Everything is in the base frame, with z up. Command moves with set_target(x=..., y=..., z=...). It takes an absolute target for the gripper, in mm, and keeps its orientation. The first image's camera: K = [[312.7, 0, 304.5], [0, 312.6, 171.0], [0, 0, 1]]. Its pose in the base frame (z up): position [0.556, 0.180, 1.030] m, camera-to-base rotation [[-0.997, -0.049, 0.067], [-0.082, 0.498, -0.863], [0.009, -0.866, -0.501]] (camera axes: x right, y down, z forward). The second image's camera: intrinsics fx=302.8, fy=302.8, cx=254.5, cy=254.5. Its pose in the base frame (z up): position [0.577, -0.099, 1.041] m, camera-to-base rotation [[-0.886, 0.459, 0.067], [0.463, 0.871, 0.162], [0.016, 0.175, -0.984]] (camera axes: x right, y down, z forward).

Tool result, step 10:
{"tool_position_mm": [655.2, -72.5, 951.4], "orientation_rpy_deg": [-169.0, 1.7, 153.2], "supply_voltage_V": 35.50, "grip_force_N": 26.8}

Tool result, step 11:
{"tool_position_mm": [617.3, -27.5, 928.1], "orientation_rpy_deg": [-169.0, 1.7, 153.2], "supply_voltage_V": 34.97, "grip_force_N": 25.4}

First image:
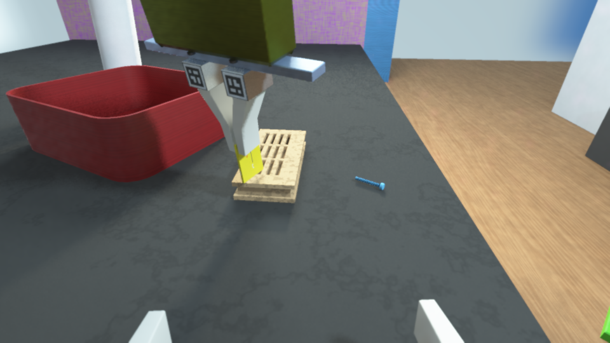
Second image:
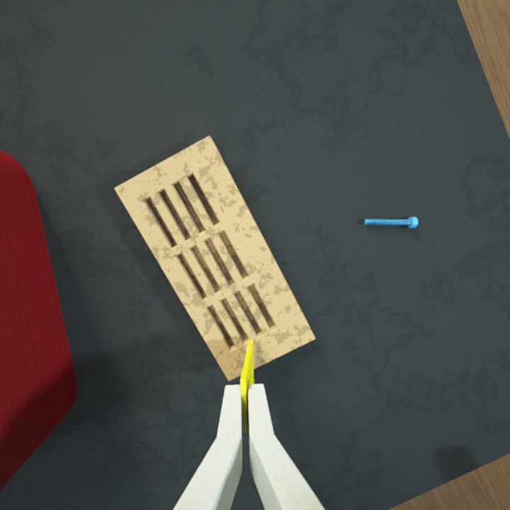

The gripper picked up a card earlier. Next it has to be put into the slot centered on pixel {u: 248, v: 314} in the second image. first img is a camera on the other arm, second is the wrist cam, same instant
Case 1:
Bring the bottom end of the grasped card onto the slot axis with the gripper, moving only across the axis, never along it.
set_target(x=607.8, y=-48.7, z=928.1)

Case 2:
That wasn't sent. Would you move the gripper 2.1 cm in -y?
set_target(x=617.3, y=-48.5, z=928.1)
